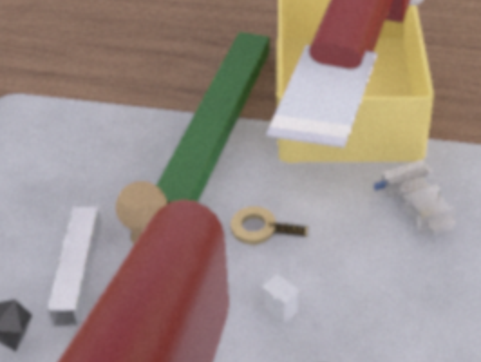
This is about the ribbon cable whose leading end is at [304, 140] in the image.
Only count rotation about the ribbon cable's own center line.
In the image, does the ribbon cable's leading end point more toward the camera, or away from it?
toward
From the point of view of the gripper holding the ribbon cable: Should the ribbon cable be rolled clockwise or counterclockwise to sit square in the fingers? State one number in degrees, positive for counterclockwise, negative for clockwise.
4
